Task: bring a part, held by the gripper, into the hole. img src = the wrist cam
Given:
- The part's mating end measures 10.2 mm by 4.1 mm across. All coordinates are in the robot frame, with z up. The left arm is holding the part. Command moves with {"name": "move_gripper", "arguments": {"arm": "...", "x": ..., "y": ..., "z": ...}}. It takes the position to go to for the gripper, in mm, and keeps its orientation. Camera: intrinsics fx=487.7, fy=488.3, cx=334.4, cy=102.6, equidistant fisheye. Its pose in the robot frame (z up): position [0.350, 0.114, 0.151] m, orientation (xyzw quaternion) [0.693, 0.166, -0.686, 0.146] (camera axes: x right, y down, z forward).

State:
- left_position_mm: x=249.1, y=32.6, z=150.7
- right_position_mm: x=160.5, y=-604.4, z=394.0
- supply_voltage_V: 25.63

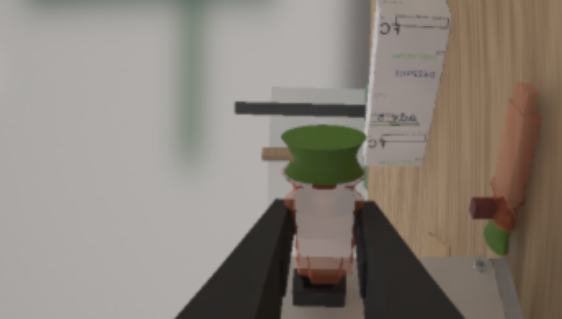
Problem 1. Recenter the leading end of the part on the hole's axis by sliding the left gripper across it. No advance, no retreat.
{"name": "move_gripper", "arguments": {"arm": "left", "x": 249.1, "y": 32.6, "z": 152.4}}

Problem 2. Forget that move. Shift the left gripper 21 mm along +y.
{"name": "move_gripper", "arguments": {"arm": "left", "x": 249.1, "y": 53.6, "z": 150.7}}

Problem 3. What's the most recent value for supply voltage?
25.63 V
